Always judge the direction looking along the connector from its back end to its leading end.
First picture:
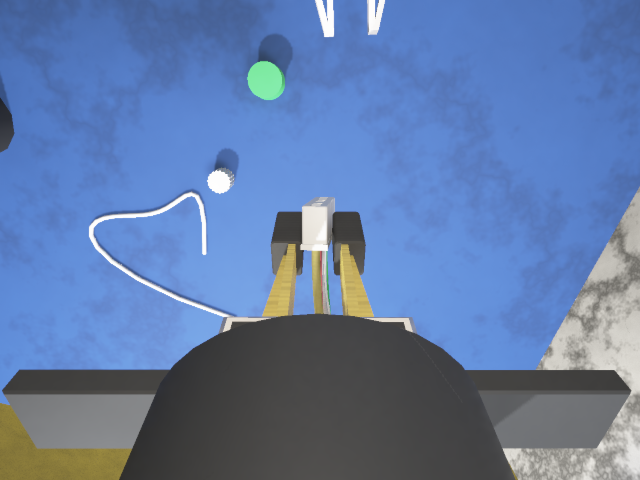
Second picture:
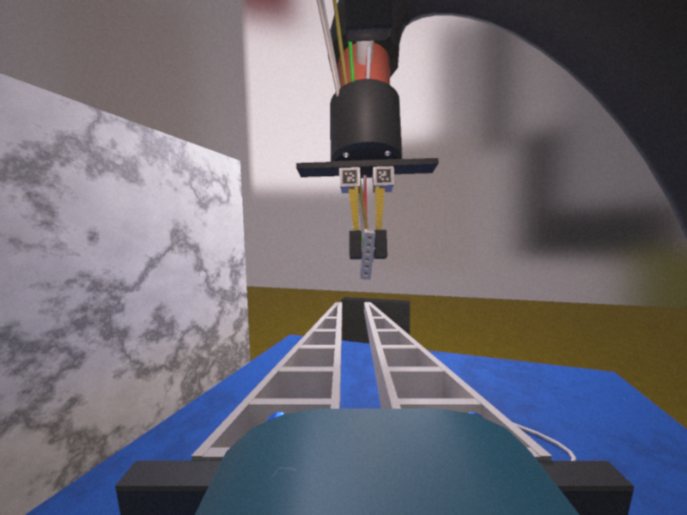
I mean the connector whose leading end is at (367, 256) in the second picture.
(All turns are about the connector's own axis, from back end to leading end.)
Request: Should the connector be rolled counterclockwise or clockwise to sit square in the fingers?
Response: Clockwise
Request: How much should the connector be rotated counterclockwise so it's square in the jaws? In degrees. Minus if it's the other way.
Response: -6
